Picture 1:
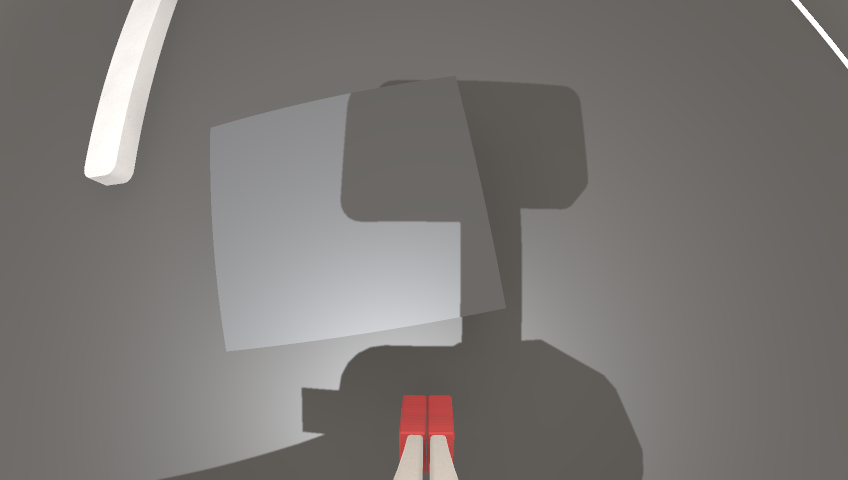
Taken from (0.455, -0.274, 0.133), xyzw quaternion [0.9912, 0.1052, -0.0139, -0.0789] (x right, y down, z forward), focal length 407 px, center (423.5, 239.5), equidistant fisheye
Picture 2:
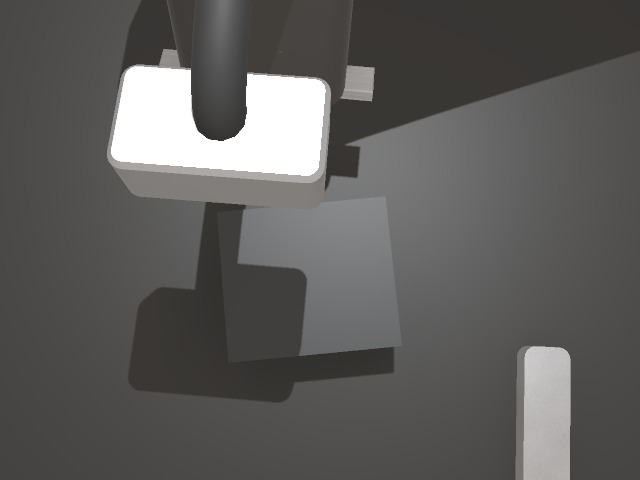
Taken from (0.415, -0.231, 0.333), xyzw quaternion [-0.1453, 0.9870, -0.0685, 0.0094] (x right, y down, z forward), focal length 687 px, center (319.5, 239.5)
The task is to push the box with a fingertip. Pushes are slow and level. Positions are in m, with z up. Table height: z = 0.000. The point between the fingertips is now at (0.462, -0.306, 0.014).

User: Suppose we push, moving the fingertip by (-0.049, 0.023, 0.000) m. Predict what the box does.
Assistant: It slides, and turns clockwise by about 25° (seen from above).
